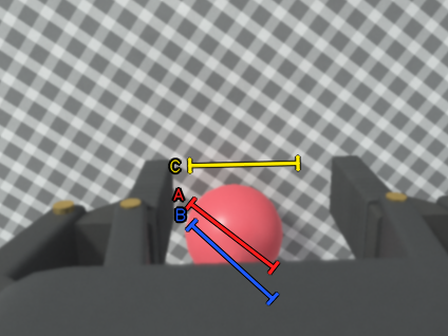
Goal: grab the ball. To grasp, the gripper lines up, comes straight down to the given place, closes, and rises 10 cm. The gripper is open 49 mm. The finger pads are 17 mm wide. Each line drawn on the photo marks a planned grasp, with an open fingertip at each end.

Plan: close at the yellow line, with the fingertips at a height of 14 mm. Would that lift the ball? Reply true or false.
false
